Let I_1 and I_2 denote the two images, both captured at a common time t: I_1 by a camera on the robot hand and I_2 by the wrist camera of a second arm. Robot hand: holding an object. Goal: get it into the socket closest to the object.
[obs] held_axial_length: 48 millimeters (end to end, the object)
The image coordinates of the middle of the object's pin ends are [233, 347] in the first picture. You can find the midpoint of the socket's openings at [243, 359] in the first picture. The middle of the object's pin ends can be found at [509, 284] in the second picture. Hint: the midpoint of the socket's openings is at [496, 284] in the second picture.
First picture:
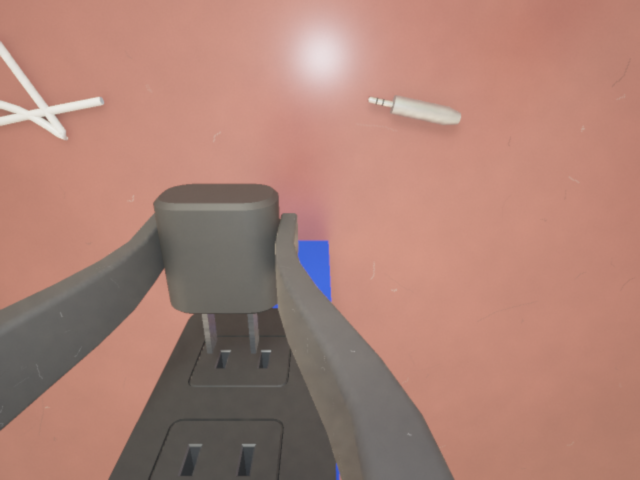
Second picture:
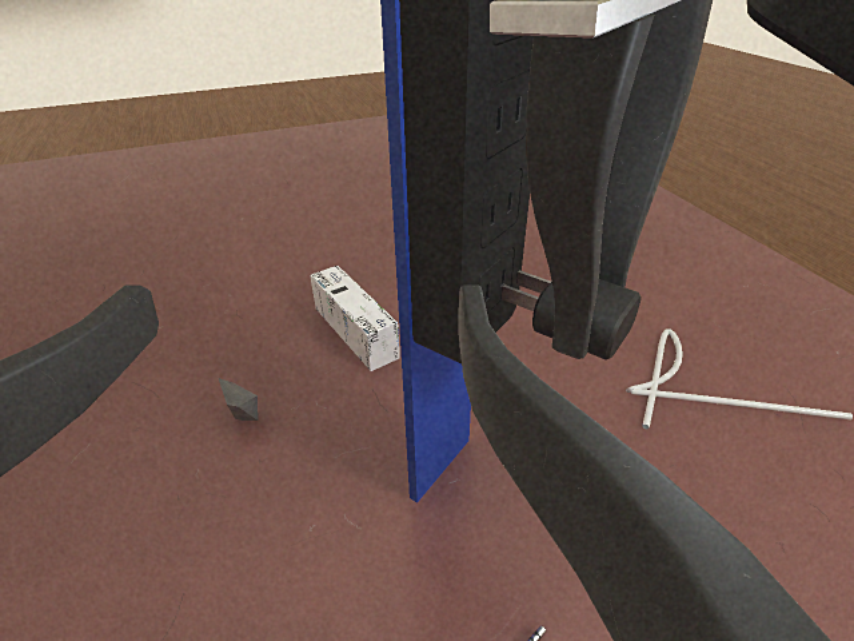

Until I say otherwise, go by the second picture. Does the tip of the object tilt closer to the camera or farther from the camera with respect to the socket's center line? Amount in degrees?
0°
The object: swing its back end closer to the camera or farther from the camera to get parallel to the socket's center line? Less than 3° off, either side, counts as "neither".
neither
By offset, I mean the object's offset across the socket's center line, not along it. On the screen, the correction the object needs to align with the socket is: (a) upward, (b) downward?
(b) downward
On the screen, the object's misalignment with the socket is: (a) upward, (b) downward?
(a) upward
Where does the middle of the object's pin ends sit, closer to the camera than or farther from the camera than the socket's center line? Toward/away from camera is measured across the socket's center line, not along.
farther
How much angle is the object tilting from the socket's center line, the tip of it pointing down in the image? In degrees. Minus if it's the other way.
0
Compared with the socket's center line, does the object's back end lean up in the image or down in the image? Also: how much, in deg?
0°
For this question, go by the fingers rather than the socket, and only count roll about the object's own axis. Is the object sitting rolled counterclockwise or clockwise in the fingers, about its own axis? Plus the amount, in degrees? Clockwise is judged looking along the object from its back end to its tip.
0°
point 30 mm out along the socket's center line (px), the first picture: [235, 272]
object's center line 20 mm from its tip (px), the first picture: [227, 289]
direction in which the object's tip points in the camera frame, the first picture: [0.00, 0.91, 0.41]
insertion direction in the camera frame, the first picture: [0.00, 0.91, 0.41]
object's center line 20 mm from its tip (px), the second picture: [555, 300]
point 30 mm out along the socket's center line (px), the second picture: [564, 309]
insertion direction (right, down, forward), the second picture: [-0.81, -0.35, 0.47]
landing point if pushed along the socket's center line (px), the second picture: [499, 280]
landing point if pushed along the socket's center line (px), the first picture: [235, 360]
